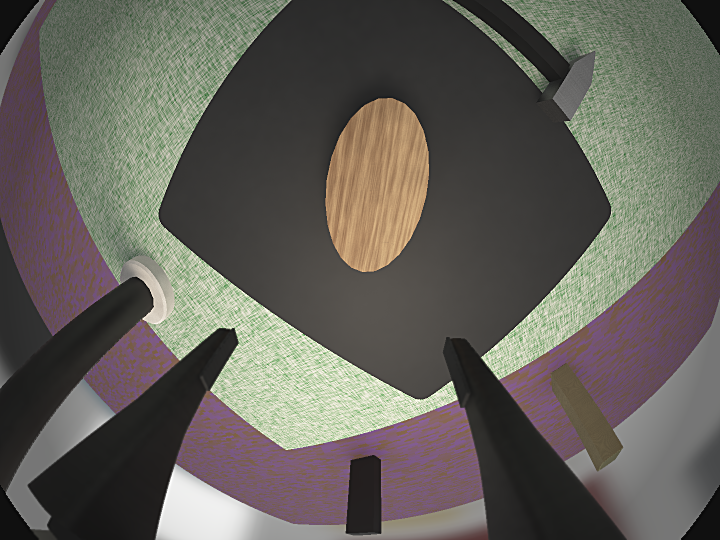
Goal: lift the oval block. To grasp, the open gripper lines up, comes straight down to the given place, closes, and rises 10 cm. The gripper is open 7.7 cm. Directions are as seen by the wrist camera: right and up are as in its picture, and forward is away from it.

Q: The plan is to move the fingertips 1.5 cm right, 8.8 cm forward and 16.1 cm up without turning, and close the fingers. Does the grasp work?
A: No.

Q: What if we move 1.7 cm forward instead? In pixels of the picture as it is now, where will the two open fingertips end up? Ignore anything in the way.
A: [253, 326] and [432, 333]

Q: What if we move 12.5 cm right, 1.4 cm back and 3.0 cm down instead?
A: [552, 404] and [642, 372]

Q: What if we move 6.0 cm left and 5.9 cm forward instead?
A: [199, 307] and [309, 316]

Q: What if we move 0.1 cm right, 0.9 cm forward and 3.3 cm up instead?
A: [246, 250] and [440, 253]
